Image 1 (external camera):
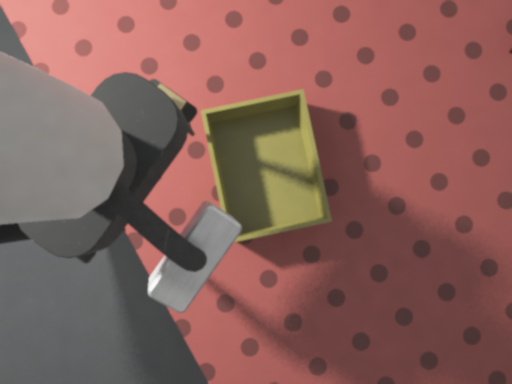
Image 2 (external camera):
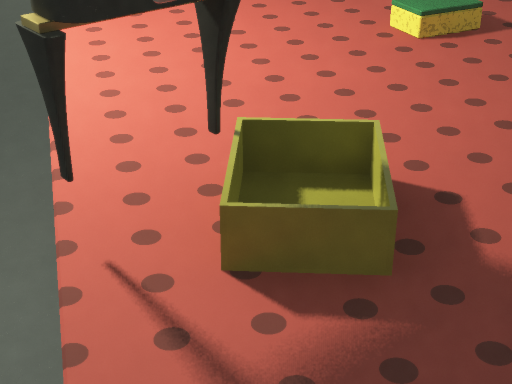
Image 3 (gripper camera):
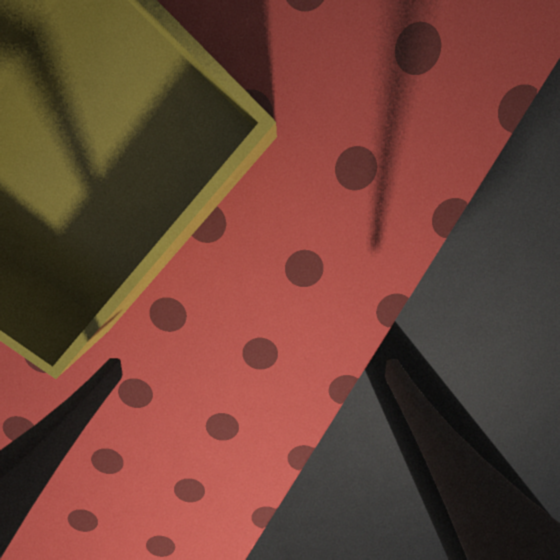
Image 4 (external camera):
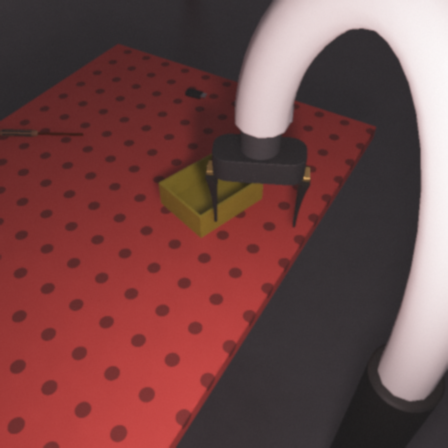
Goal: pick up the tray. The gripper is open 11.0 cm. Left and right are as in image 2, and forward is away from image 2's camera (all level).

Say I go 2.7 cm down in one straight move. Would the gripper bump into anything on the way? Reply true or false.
false
